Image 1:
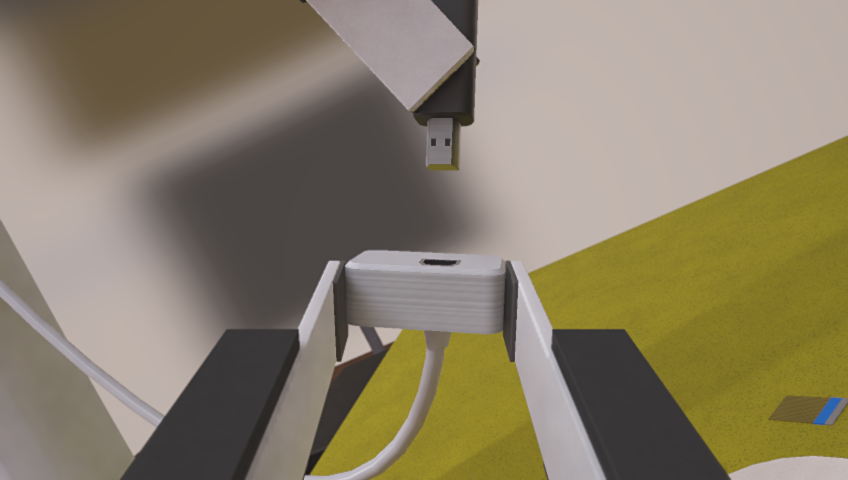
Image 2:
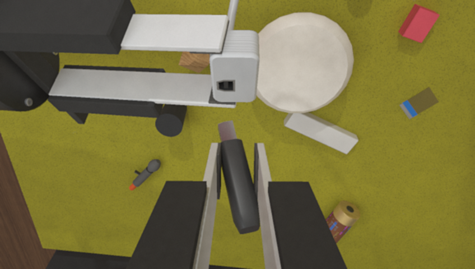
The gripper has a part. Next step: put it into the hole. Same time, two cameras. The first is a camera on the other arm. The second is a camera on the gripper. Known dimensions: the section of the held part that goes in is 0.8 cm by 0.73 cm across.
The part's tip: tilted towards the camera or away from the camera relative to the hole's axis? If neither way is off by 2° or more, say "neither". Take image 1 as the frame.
towards
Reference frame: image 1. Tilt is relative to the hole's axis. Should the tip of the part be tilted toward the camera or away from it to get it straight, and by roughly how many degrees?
Away from the camera, 12.8°
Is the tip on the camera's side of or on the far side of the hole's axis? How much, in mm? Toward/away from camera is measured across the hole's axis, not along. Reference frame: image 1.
0.0 mm
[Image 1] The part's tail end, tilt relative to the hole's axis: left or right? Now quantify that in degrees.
0.7° right
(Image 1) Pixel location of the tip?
[441, 168]
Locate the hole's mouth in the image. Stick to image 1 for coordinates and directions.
[439, 262]
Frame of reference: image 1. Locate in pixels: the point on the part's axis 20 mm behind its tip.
[444, 90]
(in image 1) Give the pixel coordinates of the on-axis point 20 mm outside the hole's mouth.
[441, 184]
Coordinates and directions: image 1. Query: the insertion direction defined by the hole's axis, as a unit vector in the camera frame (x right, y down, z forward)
[-0.02, 0.99, 0.15]
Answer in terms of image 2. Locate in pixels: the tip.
[225, 125]
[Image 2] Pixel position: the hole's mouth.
[225, 85]
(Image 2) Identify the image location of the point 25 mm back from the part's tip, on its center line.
[235, 170]
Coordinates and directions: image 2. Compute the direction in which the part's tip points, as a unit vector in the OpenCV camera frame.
[-0.22, -0.86, 0.46]
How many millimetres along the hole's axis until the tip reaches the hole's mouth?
24.2 mm
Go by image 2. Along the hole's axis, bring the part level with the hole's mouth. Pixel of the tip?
[226, 85]
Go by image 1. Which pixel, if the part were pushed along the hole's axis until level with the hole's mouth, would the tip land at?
[439, 262]
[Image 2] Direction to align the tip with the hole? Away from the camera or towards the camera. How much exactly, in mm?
0.0 mm
